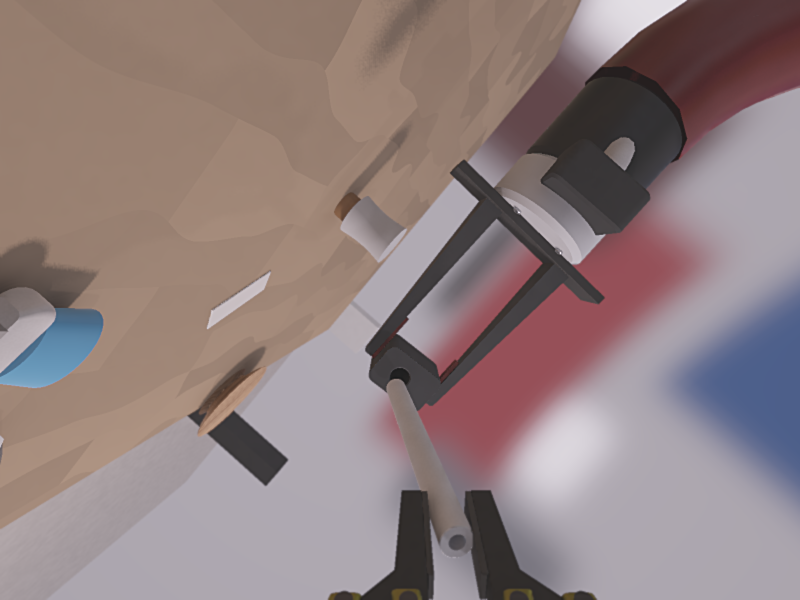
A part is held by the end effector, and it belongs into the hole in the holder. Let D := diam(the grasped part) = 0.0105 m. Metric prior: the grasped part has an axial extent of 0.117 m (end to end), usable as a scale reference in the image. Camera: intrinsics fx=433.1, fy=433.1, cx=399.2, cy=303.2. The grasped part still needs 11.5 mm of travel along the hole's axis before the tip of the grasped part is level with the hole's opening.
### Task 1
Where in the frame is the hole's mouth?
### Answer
(399,377)
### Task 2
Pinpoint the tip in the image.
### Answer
(395,388)
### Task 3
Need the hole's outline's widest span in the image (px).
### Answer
20 px
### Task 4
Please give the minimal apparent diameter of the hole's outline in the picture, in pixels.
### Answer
18 px
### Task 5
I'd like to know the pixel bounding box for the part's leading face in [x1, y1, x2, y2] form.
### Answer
[386, 378, 405, 397]
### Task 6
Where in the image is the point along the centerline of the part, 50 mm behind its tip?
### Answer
(413,431)
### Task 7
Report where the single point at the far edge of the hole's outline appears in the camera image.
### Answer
(399,386)
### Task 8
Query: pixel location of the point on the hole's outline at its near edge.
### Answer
(400,368)
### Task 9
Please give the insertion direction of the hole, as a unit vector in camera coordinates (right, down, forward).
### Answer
[0.00, -0.24, 0.97]
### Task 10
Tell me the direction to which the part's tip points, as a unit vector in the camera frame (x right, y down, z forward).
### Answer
[-0.16, -0.19, 0.97]
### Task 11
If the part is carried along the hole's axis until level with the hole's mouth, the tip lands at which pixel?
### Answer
(396,379)
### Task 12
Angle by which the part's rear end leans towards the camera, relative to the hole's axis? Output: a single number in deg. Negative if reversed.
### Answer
3
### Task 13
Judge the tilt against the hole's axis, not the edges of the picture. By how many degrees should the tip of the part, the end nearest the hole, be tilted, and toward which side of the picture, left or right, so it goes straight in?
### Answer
9° to the right
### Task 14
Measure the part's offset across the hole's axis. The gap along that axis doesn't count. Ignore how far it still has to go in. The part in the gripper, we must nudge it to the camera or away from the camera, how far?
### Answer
To the camera, 1 mm.
